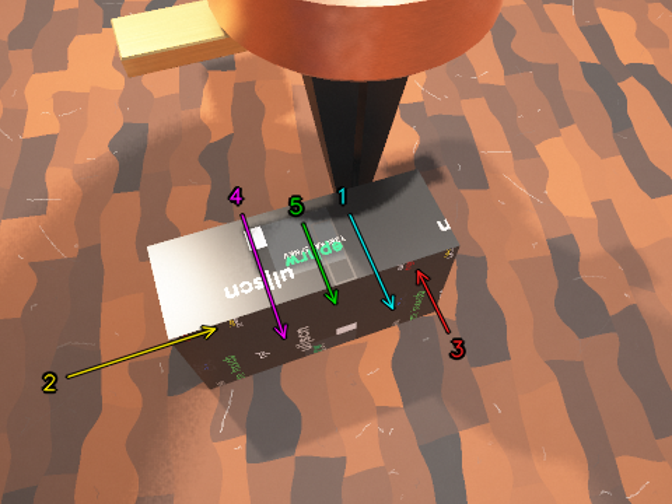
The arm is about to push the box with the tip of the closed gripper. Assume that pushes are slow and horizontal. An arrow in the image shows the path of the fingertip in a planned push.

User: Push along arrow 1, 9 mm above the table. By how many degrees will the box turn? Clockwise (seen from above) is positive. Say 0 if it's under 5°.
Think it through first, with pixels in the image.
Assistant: The push goes from (349, 214) to (392, 308).
In the image, it goes mostly down.
The center of mass is at (309, 283). Projected to the push's height, it's at (312, 304).
The push's line passes right of the center of mass.
Pushing down, right of the center of mass, turns it clockwise.
Answer: 36
